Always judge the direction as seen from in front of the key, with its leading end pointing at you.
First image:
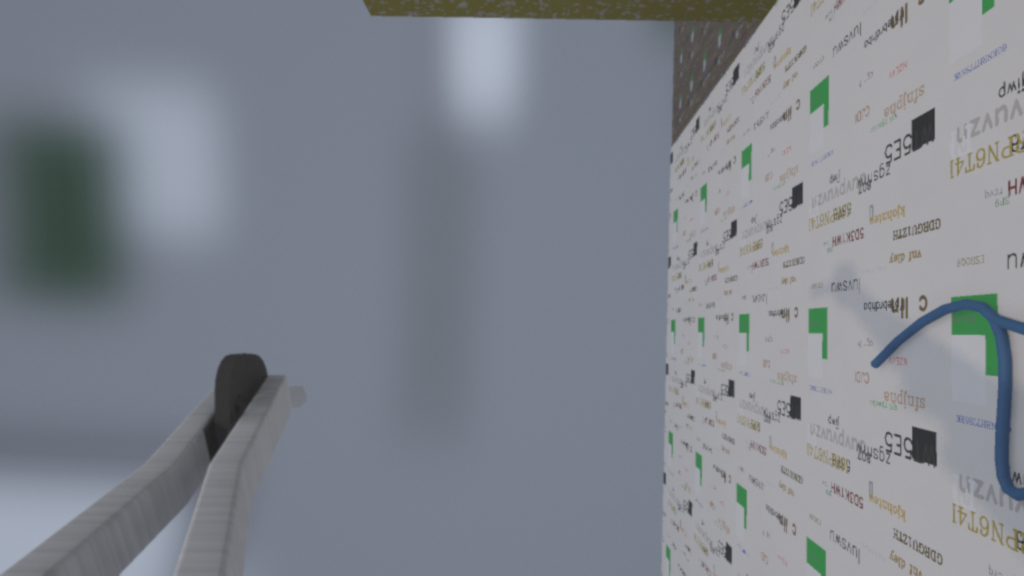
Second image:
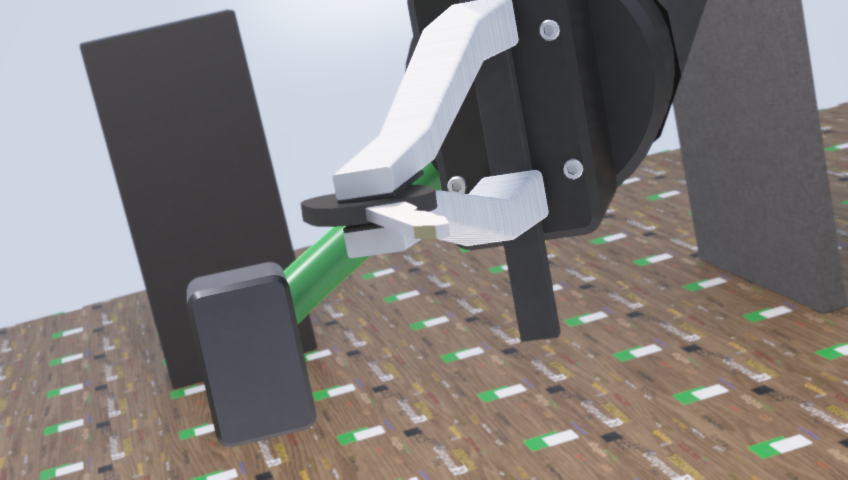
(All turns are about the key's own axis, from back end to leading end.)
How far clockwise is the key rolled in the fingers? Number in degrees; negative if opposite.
4
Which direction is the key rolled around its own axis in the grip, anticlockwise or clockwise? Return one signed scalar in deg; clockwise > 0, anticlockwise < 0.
4
